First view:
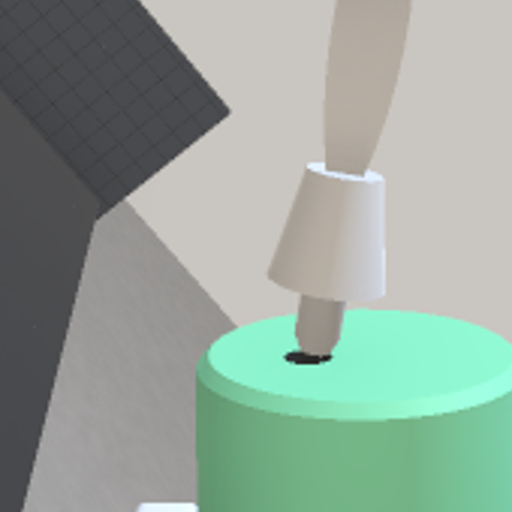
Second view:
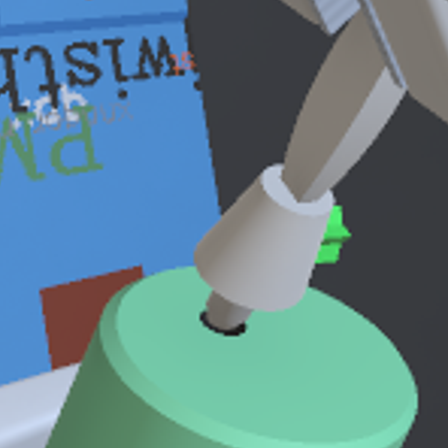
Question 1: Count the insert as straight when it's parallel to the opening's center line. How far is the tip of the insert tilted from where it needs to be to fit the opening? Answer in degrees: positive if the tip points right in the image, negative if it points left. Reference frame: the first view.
-10°
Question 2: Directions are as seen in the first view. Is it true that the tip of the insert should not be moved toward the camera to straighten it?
No
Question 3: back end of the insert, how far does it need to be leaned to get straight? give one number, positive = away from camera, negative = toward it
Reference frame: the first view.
+2°
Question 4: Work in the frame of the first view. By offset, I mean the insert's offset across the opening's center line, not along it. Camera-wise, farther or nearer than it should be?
Nearer
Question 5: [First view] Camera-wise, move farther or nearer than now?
Farther
